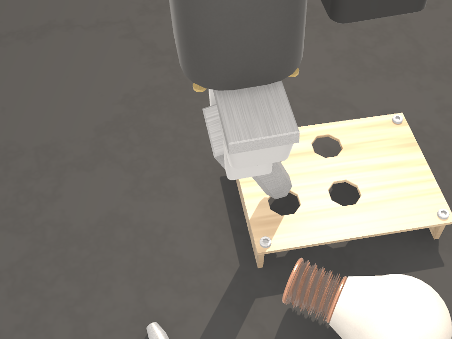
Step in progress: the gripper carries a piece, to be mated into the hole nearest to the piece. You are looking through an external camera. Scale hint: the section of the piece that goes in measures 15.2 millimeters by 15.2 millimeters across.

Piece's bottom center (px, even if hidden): (278, 185)
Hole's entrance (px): (284, 201)
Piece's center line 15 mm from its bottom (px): (272, 178)
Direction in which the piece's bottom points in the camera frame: [0.27, 0.29, 0.92]
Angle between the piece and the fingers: 24.0°
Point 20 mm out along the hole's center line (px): (287, 180)
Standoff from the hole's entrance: 9.8 mm
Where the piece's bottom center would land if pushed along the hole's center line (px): (276, 195)
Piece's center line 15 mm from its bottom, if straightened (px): (280, 168)
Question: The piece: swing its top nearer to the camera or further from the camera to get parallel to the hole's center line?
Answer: Further
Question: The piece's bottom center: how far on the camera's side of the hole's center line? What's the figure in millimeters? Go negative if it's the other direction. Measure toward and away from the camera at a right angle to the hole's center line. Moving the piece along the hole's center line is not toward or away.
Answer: -3.5
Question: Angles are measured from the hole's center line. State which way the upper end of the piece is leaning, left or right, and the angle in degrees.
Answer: Left, 12.5 degrees
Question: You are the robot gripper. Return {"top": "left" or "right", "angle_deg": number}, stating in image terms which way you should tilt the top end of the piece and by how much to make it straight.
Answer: {"top": "right", "angle_deg": 12.5}
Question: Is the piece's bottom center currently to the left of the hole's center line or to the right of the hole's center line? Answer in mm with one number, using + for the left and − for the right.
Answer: 4.6
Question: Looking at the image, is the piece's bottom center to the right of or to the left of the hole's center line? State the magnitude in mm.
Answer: 4.6 mm left
